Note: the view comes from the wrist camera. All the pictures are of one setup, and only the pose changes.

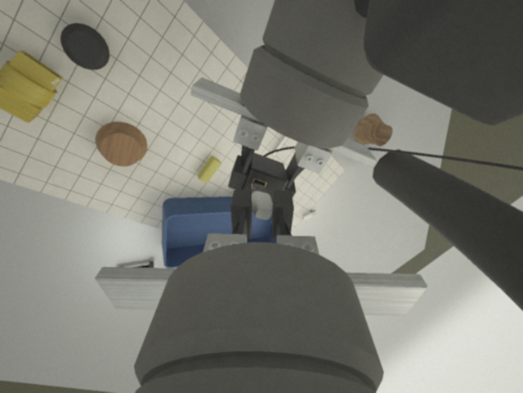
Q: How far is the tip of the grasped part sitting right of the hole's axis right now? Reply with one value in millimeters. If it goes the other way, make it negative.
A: -0.6

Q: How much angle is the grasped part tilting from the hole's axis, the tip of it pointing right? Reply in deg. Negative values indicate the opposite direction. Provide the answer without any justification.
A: -6.8

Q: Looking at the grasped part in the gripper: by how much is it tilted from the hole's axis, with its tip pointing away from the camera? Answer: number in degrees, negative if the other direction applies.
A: -2.8

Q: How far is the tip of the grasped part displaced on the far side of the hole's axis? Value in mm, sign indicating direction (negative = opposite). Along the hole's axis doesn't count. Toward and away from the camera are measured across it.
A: 1.1
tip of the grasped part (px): (257, 188)
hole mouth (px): (258, 185)
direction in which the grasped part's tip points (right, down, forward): [-0.14, -0.54, 0.83]

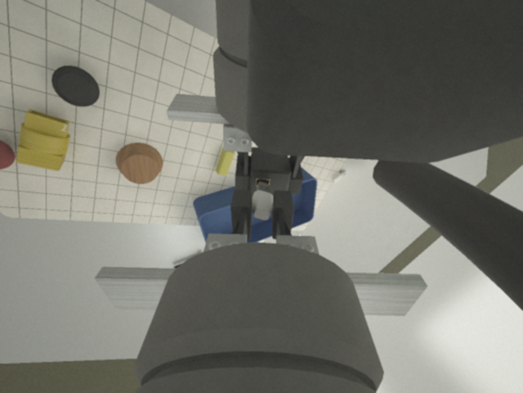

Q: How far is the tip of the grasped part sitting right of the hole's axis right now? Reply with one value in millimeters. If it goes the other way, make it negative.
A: -0.1

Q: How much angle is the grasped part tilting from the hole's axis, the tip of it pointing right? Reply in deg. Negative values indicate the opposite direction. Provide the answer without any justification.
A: 2.0

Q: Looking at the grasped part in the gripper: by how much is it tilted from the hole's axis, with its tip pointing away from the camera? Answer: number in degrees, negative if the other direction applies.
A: 2.8

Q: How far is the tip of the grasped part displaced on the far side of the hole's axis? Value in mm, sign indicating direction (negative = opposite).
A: 1.6
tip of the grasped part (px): (262, 187)
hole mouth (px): (262, 184)
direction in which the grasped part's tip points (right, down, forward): [0.02, -0.59, 0.81]

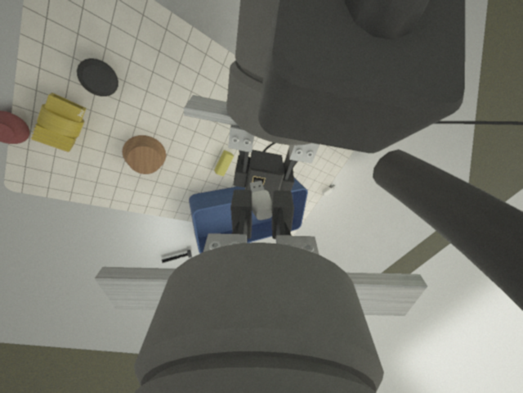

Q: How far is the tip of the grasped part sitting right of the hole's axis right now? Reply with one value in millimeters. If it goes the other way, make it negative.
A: -1.3

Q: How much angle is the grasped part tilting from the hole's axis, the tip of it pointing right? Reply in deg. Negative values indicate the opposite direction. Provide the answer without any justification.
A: -11.6

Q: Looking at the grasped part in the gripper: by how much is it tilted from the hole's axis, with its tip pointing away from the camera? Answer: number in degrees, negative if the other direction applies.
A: -2.4

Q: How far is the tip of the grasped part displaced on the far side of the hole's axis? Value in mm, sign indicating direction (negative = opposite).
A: -9.5
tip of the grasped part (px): (256, 185)
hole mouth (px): (258, 181)
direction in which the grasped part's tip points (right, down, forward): [-0.18, -0.62, 0.76]

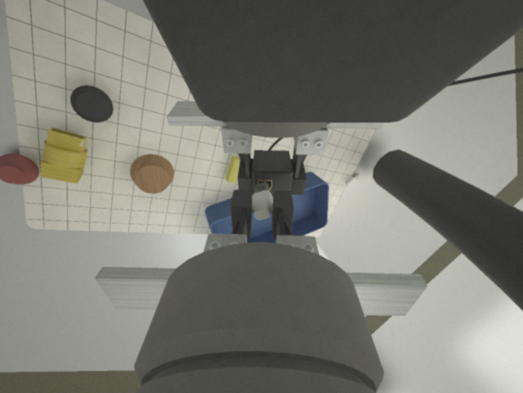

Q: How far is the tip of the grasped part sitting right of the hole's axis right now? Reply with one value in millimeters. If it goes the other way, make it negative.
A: -1.5

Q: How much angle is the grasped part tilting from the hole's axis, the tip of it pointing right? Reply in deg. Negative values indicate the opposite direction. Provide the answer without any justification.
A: 0.0

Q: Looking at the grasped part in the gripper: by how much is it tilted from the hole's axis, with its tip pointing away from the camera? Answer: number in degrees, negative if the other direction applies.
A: 0.0

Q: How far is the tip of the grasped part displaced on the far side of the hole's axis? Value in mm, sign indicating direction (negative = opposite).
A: 1.4
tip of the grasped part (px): (262, 187)
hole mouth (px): (264, 185)
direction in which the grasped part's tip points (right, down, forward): [0.02, -0.59, 0.81]

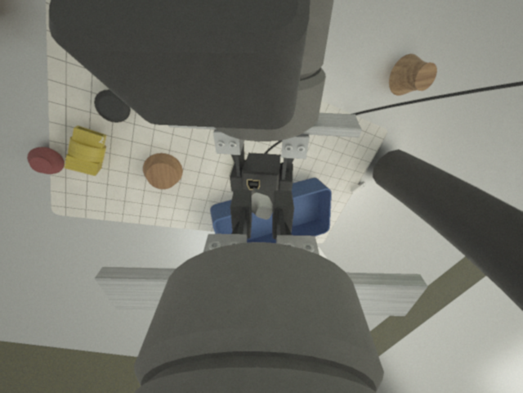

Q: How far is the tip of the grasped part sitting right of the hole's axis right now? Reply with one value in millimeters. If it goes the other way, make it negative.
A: 3.8

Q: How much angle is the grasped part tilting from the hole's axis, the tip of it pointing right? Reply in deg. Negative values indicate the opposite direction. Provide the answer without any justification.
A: -13.0

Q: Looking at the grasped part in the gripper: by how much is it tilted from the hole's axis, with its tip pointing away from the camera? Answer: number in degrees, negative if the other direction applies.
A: 14.8

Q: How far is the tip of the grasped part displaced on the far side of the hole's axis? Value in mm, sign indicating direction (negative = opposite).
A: -1.7
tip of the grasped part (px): (256, 193)
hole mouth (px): (253, 184)
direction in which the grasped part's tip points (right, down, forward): [-0.17, -0.39, 0.90]

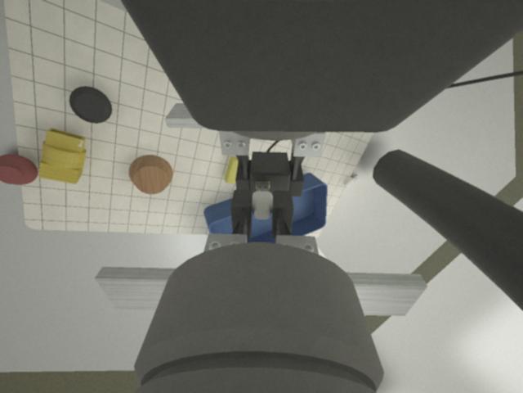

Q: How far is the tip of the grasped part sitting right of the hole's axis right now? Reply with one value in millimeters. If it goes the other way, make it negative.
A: 0.0

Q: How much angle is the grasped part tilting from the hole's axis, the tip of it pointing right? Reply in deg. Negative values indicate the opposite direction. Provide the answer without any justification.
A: 0.0

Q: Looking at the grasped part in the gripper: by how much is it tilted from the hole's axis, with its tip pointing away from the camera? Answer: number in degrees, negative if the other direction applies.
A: 0.0

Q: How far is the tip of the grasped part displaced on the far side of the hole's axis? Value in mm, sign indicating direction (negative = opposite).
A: 0.0
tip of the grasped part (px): (262, 187)
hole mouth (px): (262, 186)
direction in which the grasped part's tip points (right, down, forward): [0.02, -0.59, 0.81]

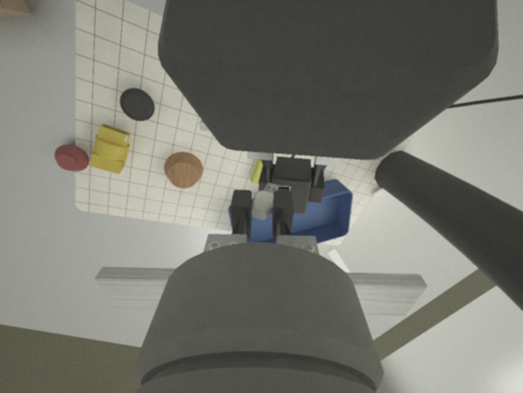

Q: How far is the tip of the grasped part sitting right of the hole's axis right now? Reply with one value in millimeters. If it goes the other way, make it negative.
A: -7.7

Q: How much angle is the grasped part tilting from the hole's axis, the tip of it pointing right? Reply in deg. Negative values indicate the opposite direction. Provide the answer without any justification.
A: 10.0

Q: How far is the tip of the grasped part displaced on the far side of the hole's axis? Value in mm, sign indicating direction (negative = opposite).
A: -5.6
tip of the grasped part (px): (272, 188)
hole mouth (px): (283, 190)
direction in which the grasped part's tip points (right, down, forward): [0.33, -0.55, 0.76]

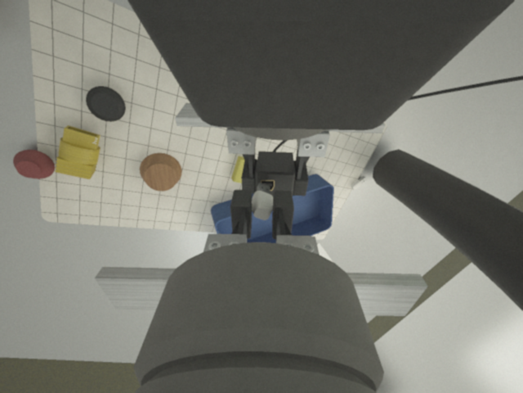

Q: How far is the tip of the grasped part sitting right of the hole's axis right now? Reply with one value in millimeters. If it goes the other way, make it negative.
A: -3.2

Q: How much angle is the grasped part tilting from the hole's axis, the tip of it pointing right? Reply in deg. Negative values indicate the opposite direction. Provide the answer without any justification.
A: -2.3

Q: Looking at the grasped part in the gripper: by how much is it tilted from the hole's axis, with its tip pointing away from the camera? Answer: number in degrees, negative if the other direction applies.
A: 3.0
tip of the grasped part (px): (262, 188)
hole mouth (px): (267, 185)
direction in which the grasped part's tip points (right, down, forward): [0.02, -0.55, 0.84]
